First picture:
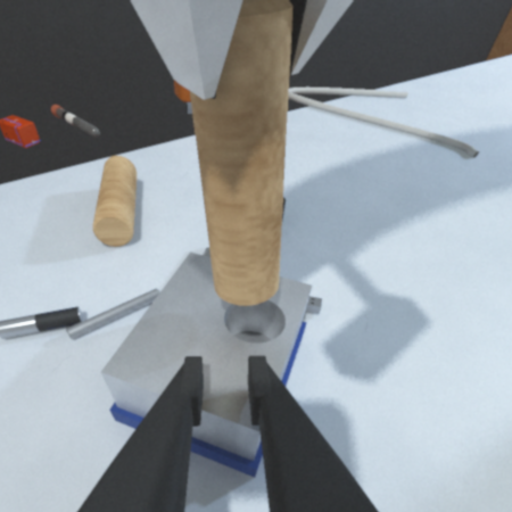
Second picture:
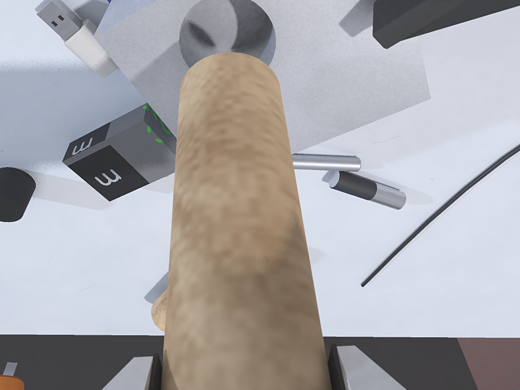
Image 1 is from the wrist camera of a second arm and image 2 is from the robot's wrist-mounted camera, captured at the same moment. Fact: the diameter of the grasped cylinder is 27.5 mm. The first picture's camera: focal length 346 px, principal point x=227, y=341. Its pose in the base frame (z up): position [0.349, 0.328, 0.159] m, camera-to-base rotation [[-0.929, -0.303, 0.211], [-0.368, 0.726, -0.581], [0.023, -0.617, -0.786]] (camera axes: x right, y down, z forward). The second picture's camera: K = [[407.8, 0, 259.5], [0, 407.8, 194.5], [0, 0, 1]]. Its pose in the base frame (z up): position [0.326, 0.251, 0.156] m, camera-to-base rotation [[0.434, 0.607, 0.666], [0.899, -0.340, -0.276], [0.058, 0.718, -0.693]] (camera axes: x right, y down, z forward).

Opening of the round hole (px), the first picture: x=254, y=318
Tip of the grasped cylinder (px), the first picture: x=246, y=287
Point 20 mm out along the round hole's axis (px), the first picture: x=259, y=286
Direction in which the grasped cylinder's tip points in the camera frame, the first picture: [0.07, 0.67, 0.74]
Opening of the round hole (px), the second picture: x=228, y=44
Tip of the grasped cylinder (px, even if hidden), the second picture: x=230, y=91
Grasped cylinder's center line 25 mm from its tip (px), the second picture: x=234, y=158
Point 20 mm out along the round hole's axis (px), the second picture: x=228, y=80
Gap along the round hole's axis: 14.9 mm
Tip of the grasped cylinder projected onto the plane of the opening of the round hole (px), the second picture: x=230, y=65
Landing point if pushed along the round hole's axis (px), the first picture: x=244, y=311
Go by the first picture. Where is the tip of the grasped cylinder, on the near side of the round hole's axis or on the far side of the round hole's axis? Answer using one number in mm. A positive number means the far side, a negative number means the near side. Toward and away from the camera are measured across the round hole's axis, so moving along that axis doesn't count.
4.1
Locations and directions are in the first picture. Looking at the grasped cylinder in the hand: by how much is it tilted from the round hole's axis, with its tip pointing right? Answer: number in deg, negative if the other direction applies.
6
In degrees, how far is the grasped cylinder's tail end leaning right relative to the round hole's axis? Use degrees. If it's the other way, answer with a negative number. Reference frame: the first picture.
-6
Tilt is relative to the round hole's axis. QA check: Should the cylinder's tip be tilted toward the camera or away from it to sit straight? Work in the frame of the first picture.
The tip should be tilted 3° away from the camera.
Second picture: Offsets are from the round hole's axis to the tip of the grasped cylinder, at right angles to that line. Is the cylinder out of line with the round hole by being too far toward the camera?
No
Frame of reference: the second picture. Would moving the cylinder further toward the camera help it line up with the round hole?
Yes
